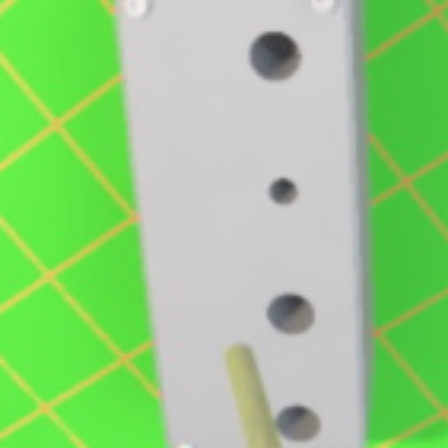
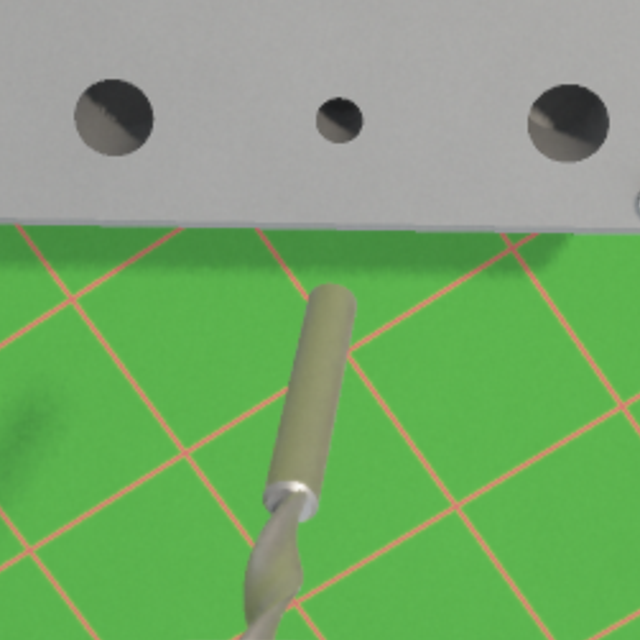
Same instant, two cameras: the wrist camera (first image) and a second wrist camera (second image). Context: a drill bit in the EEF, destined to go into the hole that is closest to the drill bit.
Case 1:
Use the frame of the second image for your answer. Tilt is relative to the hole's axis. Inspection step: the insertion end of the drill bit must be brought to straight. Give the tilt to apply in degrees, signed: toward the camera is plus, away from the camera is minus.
-18.1°
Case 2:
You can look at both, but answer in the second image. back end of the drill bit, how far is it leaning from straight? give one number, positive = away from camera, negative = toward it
+18.1°
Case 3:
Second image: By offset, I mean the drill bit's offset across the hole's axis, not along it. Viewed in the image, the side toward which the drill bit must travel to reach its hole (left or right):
Left
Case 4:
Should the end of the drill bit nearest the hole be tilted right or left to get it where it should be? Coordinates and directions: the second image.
left
